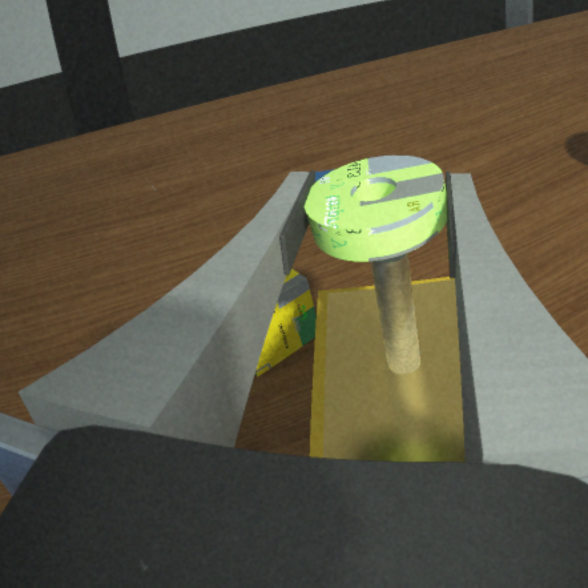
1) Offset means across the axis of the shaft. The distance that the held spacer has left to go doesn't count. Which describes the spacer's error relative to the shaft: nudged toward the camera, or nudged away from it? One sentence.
It's nudged toward the camera.
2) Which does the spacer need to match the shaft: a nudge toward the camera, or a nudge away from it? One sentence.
It needs a nudge away from the camera.
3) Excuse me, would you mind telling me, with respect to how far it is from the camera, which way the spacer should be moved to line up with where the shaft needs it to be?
Farther from the camera
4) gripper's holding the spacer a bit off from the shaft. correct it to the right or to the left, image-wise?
to the right
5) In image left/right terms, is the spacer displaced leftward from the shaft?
Yes
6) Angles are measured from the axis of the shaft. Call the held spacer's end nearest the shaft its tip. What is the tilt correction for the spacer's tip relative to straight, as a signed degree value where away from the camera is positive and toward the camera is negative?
+2°
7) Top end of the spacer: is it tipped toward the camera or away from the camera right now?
away
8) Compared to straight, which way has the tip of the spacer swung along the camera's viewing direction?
Toward the camera
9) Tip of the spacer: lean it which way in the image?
Left
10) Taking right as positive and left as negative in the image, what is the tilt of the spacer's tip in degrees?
5°
